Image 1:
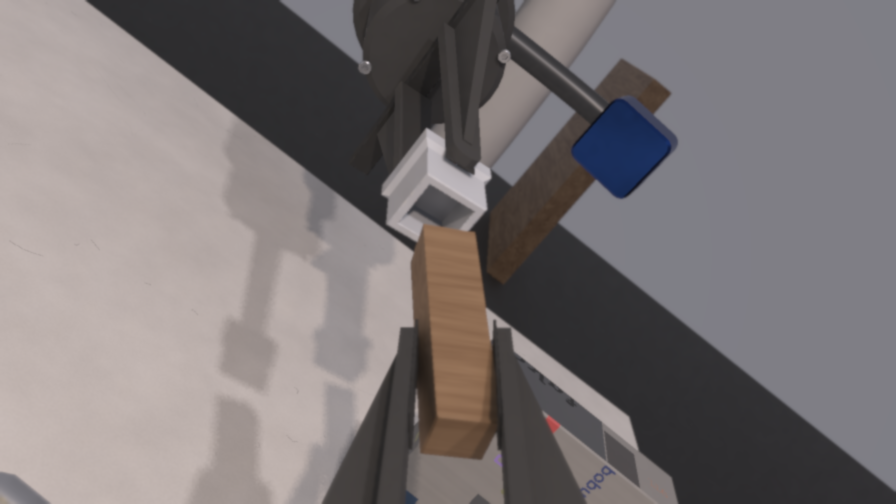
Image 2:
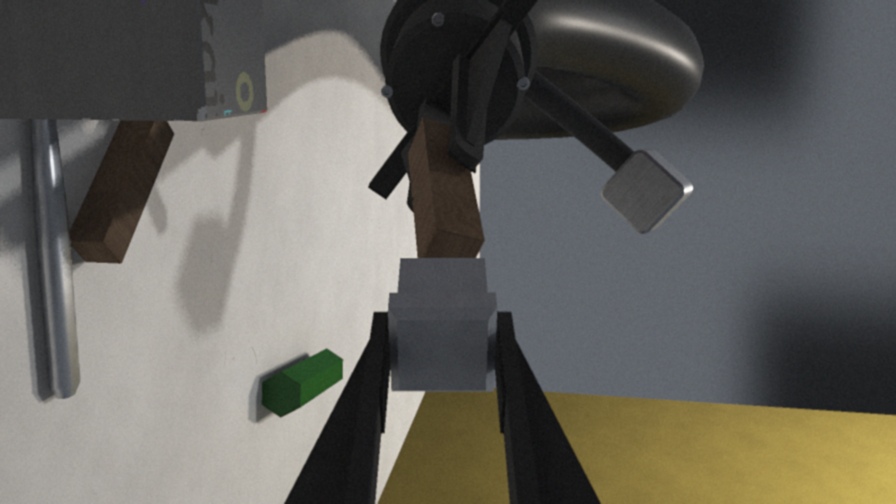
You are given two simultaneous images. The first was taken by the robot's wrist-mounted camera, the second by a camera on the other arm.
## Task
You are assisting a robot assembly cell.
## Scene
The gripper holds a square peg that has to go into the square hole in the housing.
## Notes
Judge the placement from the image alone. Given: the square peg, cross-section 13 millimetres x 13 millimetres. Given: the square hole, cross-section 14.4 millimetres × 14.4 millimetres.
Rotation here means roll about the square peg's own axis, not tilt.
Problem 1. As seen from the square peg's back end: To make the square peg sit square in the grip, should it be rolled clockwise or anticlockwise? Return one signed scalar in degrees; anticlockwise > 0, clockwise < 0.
+16

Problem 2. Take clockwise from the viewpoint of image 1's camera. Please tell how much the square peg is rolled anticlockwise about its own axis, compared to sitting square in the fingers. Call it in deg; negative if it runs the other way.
-16

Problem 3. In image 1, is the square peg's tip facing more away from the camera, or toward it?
away

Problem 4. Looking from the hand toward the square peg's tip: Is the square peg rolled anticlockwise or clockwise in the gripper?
clockwise
